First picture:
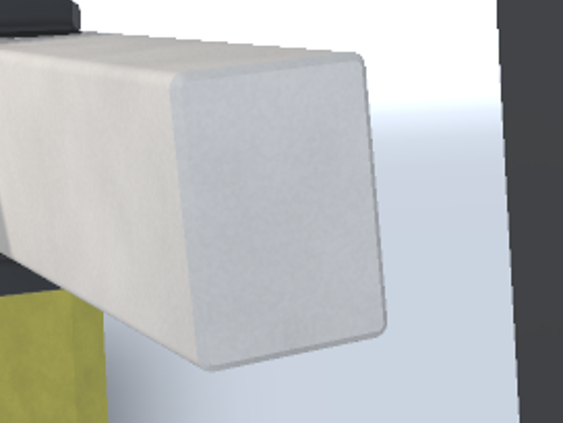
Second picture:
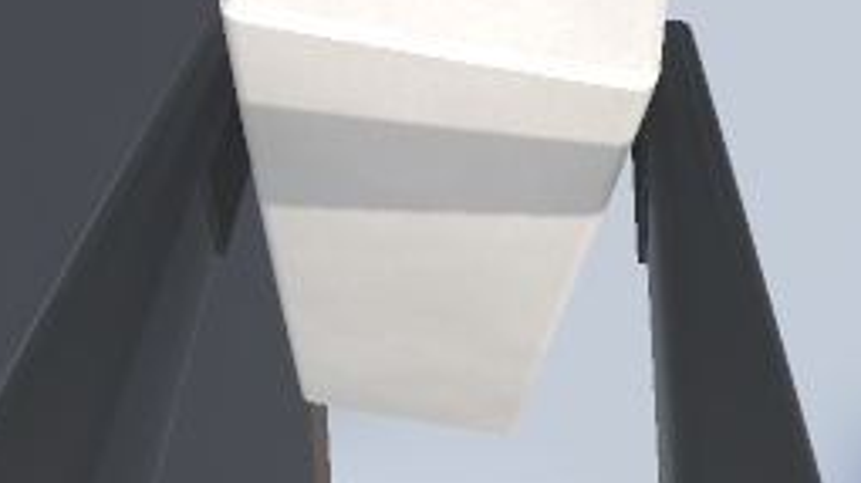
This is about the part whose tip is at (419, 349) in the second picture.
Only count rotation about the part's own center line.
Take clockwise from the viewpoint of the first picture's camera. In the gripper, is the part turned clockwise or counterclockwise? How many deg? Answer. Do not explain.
counterclockwise, 7°
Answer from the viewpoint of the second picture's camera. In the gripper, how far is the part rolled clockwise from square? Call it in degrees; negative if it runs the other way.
7
